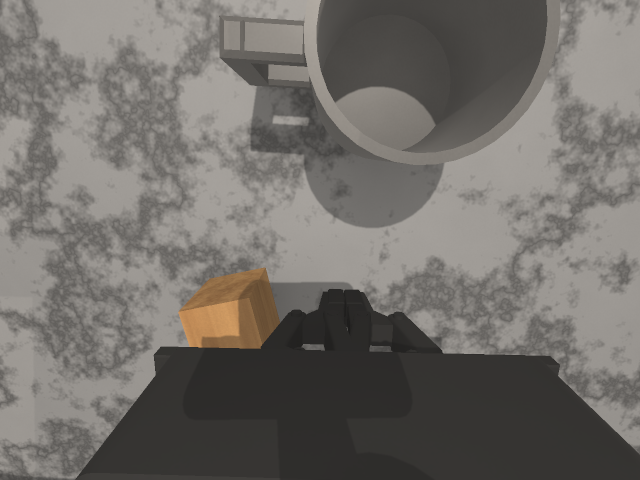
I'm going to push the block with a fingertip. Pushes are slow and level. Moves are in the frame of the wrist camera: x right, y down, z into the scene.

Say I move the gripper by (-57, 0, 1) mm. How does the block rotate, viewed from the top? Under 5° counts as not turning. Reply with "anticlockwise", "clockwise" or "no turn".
anticlockwise

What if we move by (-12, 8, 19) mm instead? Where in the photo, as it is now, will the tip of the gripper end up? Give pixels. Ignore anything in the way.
(319, 309)
